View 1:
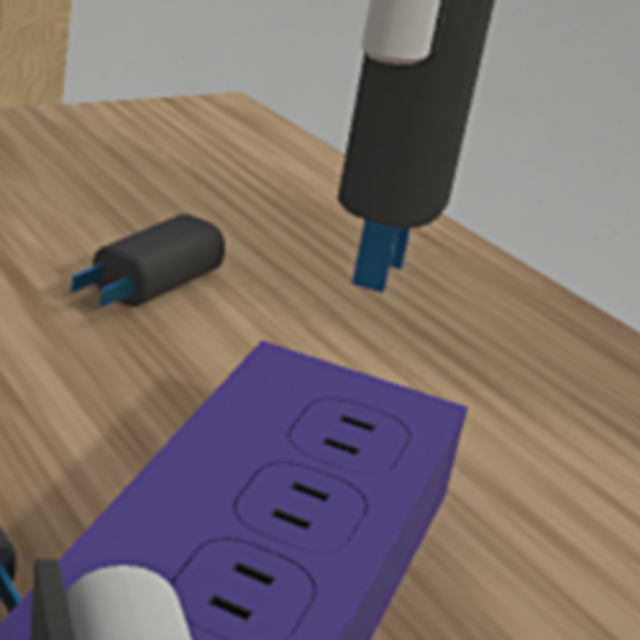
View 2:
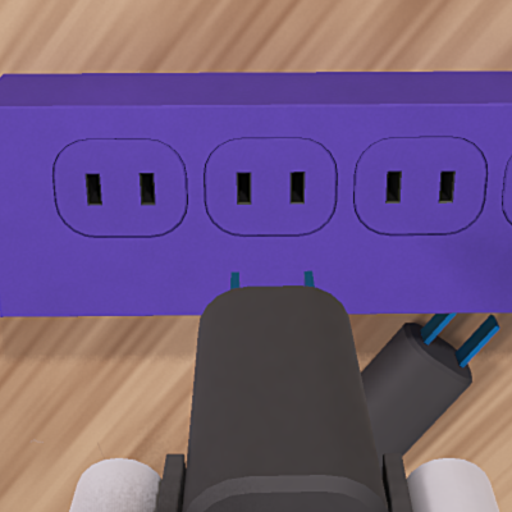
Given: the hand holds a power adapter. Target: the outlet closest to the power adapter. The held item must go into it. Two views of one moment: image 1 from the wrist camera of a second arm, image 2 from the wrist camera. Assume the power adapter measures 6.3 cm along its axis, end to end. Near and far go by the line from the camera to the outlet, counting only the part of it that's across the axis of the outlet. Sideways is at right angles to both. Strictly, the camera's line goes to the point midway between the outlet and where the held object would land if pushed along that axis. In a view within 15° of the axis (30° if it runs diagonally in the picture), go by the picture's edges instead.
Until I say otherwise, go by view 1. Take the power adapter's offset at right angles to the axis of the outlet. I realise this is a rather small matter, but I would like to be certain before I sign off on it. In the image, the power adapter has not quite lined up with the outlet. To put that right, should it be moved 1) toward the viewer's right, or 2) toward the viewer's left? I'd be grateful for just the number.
2
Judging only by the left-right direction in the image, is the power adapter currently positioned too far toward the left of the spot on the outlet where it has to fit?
No
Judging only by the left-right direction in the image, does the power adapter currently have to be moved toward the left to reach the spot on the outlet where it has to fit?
Yes
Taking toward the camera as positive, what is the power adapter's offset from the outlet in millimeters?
0.8 mm
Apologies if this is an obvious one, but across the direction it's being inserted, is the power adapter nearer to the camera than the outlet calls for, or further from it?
nearer
